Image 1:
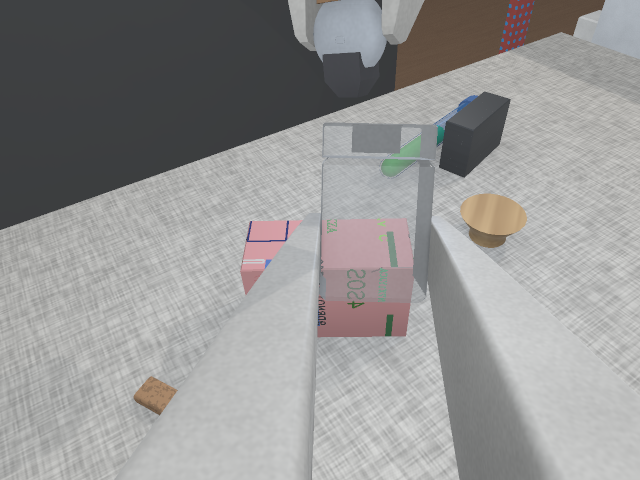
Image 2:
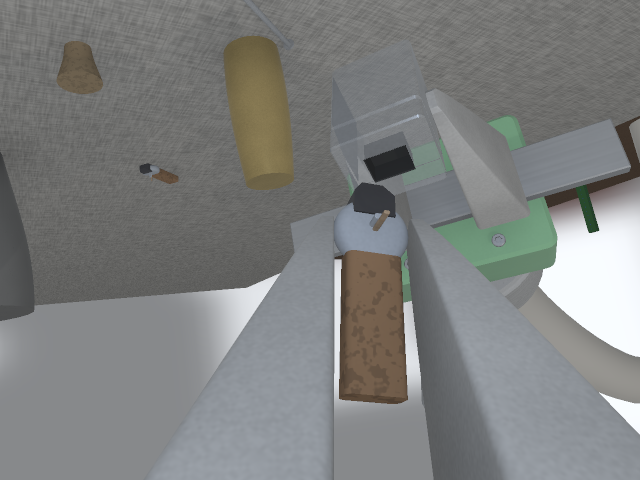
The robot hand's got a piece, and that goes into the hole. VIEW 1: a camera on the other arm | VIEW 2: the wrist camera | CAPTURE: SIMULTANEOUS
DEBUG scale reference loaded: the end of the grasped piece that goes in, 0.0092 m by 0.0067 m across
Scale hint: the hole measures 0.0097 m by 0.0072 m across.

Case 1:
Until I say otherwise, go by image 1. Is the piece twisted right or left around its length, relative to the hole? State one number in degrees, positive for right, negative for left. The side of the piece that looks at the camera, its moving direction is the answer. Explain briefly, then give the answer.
Across its tip, its midline runs from [343, 96] to [362, 96]
Matched to the hole, that would run from [341, 97] to [364, 95]
So it's rolled about 40° left
So: -40
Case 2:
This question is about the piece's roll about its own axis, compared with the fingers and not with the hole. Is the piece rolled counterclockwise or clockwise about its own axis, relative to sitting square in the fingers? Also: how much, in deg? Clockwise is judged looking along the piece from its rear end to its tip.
12° clockwise
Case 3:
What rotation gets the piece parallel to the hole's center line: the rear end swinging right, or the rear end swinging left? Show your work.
Tip at [352, 96]
10 mm back along its center line: [349, 45]
If it were straight, that would be at [354, 45]
The difference has a component of 4.6 px left
At about 4.9 px/mm, that's 4.6 / 4.9 = 0.9 mm
Its rear end leans asin(0.9 / 10) = 5° that way, so its tip points right
So: right
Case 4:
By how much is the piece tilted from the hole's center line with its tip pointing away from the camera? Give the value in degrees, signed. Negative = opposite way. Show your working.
Tip at [352, 96]
10 mm back along its center line: [349, 45]
If it were straight, that would be at [354, 45]
The difference has a component of 2.1 px towards the camera
At about 0.99 px/mm, that's 2.1 / 0.99 = 2.1 mm
Its rear end leans asin(2.1 / 10) = 12° that way, so its tip points away from the camera
So: +12
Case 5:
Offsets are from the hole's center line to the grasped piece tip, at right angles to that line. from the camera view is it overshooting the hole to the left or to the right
to the left
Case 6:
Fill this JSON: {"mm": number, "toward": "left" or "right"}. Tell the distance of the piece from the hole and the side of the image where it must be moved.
{"mm": 5.1, "toward": "right"}
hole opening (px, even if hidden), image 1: [376, 125]
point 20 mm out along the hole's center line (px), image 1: [380, 24]
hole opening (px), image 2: [389, 164]
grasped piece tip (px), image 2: [370, 188]
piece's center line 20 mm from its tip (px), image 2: [371, 267]
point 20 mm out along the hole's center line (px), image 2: [396, 226]
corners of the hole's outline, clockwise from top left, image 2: [364, 160], [404, 146], [414, 168], [375, 181]
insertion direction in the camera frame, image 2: [0.03, -0.74, 0.67]
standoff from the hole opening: 5.9 mm
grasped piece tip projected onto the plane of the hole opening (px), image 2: [369, 171]
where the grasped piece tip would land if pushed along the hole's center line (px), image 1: [351, 124]
